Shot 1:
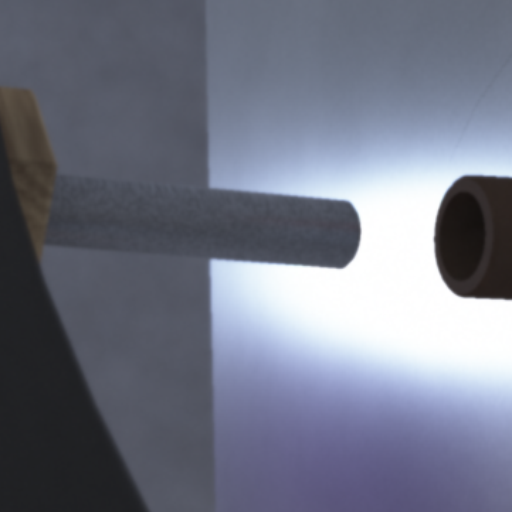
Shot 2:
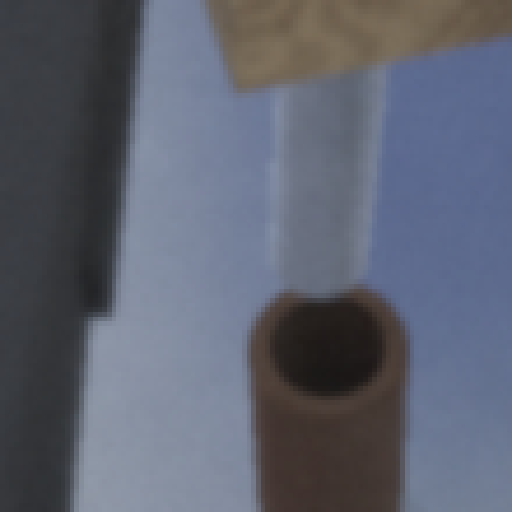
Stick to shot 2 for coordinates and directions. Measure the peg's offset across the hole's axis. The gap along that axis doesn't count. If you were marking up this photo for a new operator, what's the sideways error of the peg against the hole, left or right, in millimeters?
Left, 0.6 mm
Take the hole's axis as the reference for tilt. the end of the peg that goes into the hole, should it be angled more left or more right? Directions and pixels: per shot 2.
right
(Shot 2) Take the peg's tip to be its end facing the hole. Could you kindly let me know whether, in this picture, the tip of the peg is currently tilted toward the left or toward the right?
The tip is tilted toward the left.
